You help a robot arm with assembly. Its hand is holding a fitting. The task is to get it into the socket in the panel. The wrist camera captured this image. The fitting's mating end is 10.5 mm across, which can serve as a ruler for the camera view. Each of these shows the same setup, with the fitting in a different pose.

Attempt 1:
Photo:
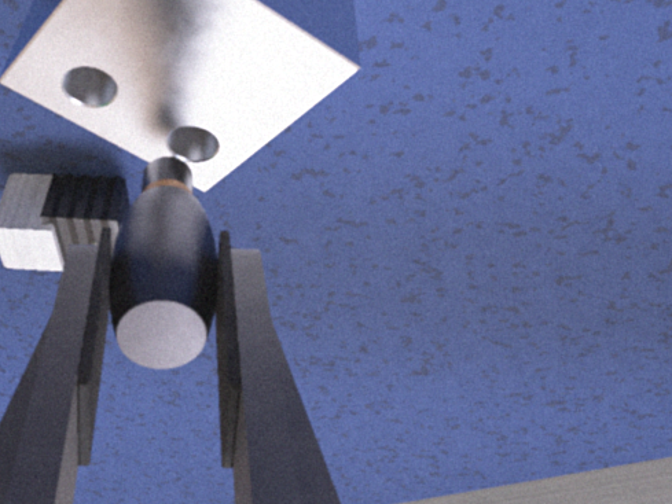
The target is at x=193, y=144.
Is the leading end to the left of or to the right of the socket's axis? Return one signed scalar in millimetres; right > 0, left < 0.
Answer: -4
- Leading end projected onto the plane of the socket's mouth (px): x=172, y=150

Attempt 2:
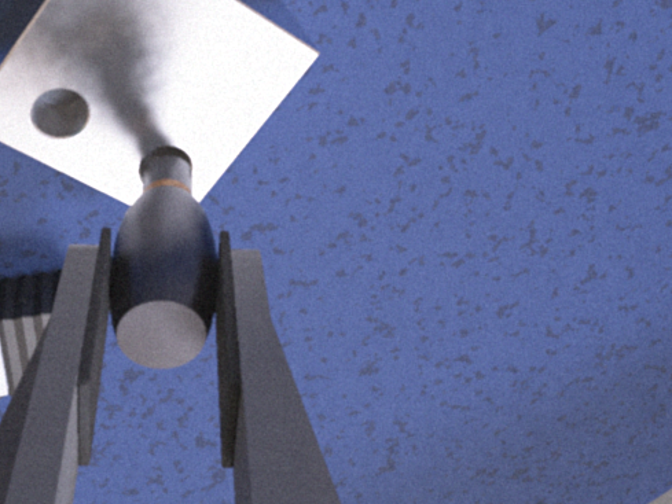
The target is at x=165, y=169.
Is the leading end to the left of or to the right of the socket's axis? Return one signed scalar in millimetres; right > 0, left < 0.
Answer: 0
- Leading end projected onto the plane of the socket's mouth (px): x=166, y=169

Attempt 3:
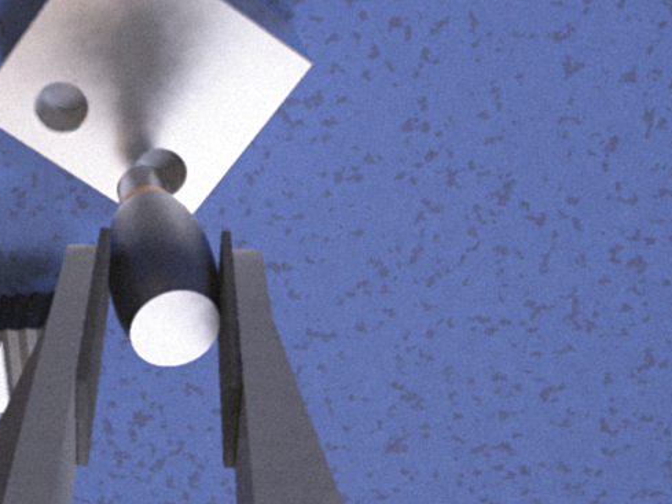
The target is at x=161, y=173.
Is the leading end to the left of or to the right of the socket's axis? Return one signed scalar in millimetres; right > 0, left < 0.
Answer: -4
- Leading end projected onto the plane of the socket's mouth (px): x=142, y=172

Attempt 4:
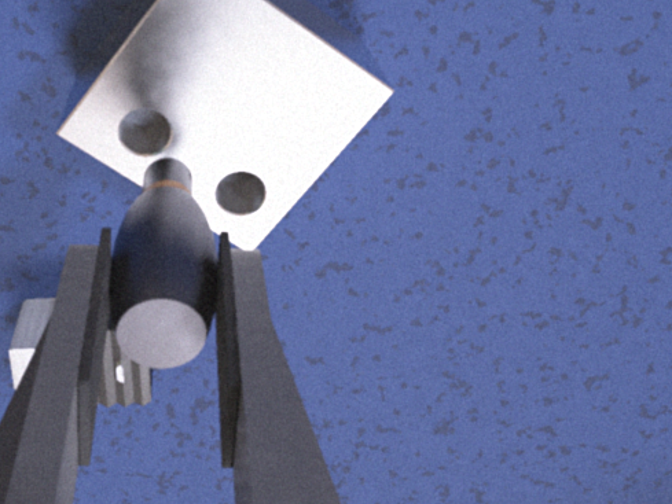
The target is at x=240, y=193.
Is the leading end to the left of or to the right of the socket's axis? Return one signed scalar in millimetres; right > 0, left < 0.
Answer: -16
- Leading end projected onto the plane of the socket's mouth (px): x=168, y=160

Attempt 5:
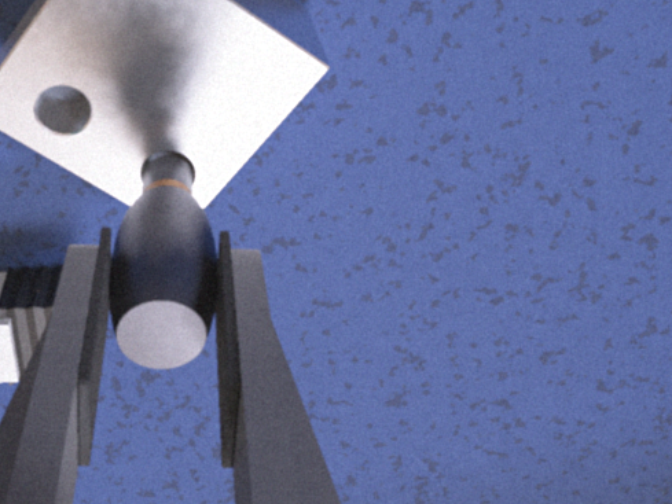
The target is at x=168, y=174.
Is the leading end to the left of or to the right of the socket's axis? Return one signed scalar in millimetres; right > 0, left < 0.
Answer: 0
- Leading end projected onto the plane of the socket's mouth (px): x=168, y=174

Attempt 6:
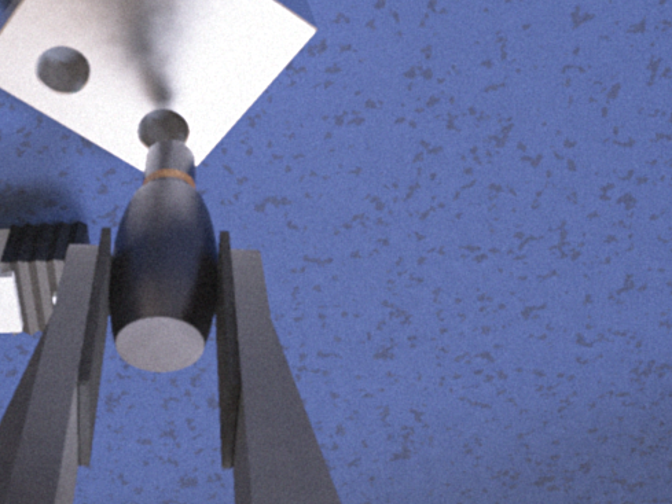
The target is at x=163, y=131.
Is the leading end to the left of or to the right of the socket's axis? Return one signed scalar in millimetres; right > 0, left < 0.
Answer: 2
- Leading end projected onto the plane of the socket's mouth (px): x=171, y=129

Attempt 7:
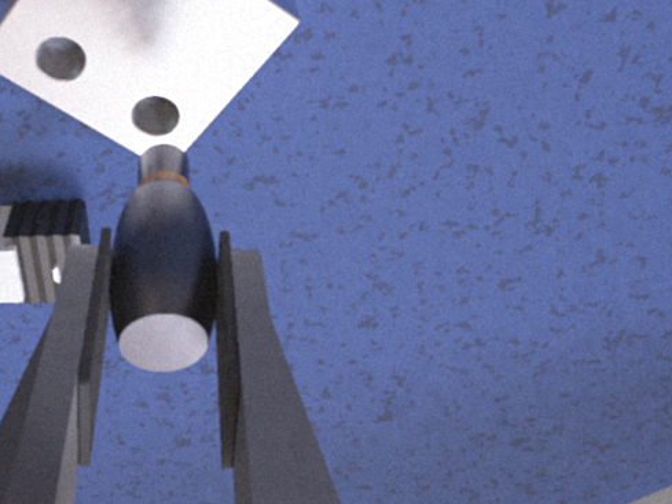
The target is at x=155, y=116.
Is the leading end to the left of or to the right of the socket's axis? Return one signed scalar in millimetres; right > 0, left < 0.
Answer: 2
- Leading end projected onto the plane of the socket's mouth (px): x=166, y=105

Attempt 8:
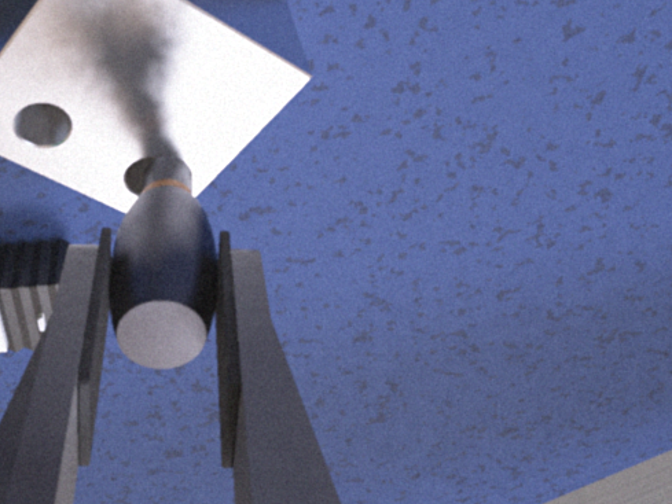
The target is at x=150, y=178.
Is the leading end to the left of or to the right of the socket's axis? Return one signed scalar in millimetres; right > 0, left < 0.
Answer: 4
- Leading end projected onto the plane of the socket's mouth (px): x=167, y=172
